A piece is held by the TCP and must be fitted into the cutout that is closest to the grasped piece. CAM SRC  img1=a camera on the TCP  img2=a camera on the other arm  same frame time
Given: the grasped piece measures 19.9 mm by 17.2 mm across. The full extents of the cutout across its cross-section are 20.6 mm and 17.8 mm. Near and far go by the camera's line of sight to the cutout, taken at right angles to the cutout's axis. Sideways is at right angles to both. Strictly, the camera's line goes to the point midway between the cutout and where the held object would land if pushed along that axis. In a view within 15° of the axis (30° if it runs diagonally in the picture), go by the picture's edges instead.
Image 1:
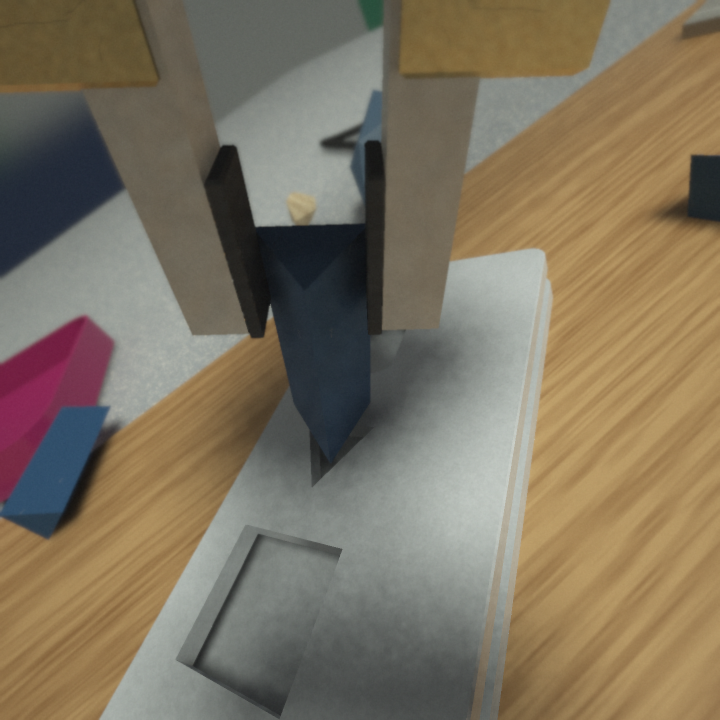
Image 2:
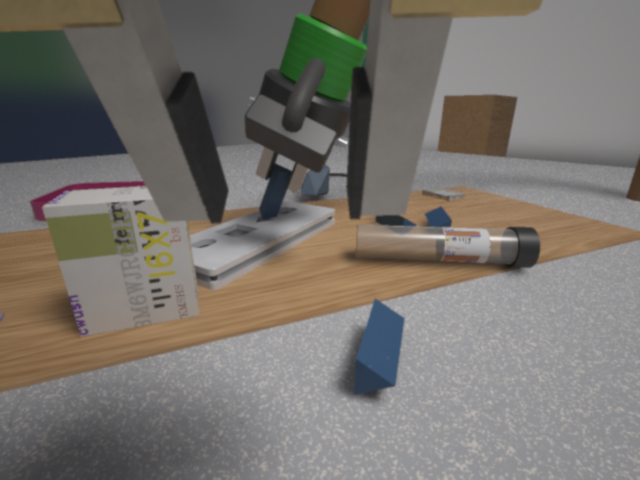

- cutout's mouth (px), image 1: (331, 444)
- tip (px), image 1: (331, 422)
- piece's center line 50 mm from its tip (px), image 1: (310, 254)
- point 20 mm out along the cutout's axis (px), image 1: (289, 394)
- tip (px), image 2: (266, 215)
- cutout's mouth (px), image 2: (263, 219)
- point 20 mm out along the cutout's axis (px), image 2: (262, 199)
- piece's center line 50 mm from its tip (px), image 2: (282, 170)
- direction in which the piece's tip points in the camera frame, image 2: [-0.38, 0.79, 0.49]
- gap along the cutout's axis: 3.4 mm
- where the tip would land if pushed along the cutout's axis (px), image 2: (266, 218)
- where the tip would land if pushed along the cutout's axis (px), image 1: (337, 429)
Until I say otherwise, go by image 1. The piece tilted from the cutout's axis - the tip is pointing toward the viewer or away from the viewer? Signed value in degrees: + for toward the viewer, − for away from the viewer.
-19
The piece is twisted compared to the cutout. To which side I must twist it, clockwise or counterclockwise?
Clockwise
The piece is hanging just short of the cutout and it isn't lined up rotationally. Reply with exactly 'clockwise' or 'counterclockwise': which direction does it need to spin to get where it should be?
clockwise
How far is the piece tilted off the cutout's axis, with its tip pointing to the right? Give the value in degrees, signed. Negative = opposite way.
-16
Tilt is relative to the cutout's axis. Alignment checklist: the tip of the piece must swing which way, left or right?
right
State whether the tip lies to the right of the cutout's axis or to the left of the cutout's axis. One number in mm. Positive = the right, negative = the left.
3.6
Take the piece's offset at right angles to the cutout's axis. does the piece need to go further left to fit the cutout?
yes
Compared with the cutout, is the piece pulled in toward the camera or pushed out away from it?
Pushed out
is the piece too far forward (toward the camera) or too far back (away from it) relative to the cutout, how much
too far back, 2.5 mm
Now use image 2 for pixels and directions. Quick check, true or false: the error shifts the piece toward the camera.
False
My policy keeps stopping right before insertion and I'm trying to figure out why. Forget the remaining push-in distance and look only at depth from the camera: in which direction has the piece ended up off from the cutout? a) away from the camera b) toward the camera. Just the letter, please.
a
